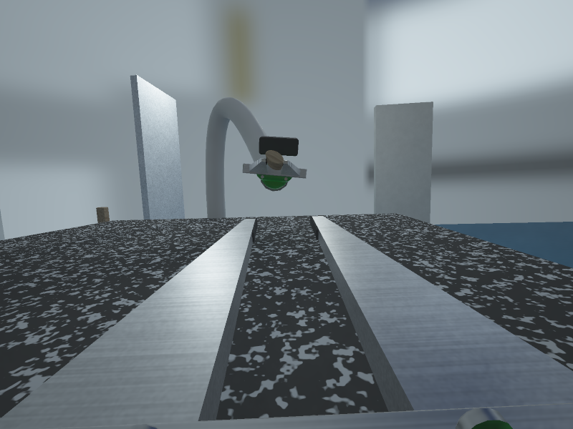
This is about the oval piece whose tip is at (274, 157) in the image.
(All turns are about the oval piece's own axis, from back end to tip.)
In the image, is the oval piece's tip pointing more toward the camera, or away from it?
toward
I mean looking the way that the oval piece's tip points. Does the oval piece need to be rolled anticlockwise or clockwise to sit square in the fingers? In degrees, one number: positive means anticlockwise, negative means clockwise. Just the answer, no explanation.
-23
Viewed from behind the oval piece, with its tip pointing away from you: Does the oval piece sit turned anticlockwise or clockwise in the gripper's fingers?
anticlockwise
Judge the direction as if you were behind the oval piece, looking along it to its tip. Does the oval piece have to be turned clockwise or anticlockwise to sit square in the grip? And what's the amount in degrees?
23 degrees clockwise
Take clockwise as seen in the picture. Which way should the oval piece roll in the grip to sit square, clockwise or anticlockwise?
anticlockwise
